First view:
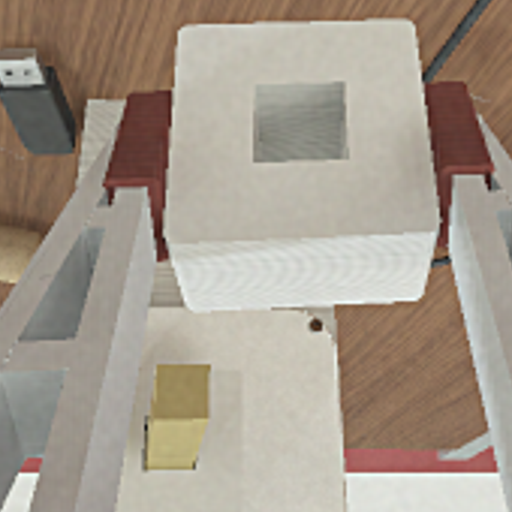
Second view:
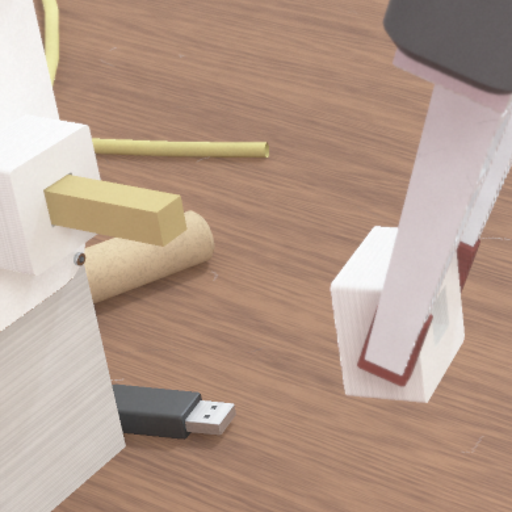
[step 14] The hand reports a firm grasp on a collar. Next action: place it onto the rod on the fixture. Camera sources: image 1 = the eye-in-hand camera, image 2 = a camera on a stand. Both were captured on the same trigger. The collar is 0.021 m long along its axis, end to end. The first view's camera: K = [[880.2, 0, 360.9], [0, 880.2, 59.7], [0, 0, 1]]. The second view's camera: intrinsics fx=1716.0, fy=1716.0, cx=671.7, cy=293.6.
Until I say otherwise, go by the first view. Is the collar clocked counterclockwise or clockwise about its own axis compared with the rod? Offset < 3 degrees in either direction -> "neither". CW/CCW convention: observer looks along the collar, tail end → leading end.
neither

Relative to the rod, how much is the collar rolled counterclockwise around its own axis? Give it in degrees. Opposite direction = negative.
-1

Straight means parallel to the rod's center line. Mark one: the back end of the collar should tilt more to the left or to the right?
right

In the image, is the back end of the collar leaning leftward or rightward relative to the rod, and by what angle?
Leftward, 10°

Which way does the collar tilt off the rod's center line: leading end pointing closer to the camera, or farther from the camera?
Farther

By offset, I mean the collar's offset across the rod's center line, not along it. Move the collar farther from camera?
No

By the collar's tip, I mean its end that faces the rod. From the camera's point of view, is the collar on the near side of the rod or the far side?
The far side.

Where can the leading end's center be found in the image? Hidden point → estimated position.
(302, 199)

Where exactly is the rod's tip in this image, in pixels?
(182, 391)

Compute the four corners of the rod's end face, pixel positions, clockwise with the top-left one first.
(156, 364), (210, 364), (209, 419), (153, 420)

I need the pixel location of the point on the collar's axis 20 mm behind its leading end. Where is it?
(300, 123)

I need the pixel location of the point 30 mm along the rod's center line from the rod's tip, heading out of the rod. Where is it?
(195, 334)

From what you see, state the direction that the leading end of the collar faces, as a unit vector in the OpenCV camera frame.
[-0.04, 0.60, 0.80]

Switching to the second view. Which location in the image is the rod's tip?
(172, 221)

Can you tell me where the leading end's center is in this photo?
(360, 309)

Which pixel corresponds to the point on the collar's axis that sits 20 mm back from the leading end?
(437, 316)

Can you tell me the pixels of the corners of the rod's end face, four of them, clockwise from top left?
(156, 212), (180, 195), (187, 229), (163, 246)

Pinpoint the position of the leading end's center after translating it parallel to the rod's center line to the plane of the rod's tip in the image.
(148, 266)

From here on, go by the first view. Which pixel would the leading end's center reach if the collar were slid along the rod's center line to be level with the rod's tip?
(245, 353)

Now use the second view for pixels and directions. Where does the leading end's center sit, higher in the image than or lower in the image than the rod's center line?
Lower

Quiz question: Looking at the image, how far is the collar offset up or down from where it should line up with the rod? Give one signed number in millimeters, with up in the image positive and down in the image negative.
-12.8 mm

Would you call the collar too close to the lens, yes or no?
Yes

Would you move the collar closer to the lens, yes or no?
No
